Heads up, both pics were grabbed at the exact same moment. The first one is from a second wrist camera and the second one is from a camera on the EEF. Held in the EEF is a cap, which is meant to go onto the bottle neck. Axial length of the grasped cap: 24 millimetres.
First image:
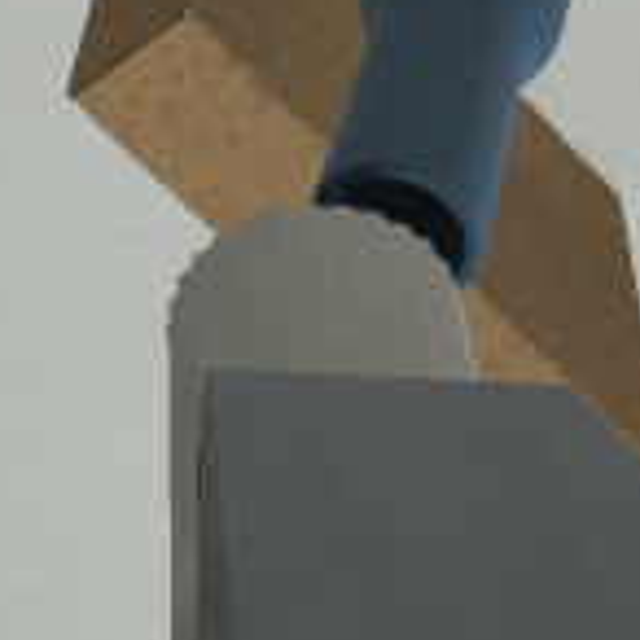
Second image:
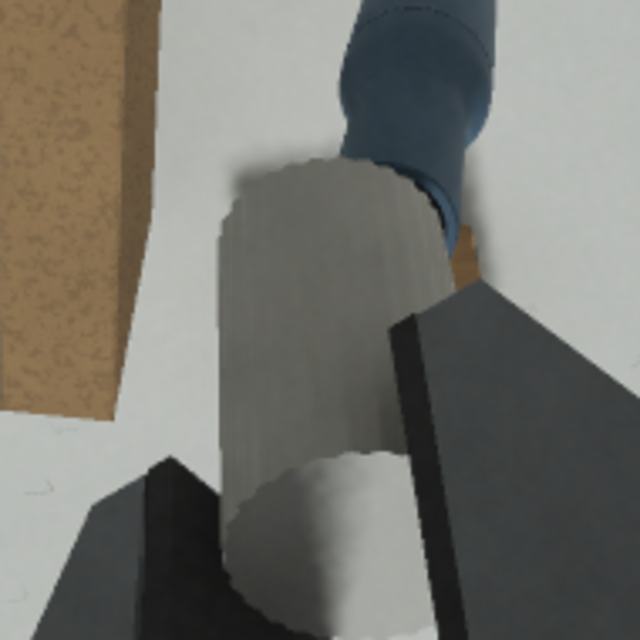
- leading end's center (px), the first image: (313, 319)
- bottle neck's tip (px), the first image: (394, 236)
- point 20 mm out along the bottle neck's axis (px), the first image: (316, 507)
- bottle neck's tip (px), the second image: (390, 224)
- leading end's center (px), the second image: (329, 245)
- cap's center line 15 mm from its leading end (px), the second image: (349, 415)
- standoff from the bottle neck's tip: 5.6 mm
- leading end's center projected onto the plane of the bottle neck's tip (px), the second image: (339, 207)
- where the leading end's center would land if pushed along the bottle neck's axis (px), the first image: (335, 253)
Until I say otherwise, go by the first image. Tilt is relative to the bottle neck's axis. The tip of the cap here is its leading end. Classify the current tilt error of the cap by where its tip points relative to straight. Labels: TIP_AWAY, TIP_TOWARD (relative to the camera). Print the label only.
TIP_AWAY
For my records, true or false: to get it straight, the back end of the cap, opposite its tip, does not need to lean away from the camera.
False
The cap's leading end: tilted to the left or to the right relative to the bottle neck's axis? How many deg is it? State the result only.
18° left
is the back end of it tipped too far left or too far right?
right
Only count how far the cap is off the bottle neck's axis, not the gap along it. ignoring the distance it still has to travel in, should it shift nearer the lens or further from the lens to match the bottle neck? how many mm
nearer the lens, 2.9 mm
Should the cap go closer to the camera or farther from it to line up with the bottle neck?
Closer
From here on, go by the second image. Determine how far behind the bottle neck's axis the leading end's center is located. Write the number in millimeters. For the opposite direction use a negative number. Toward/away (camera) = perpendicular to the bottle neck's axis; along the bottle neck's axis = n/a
-0.3
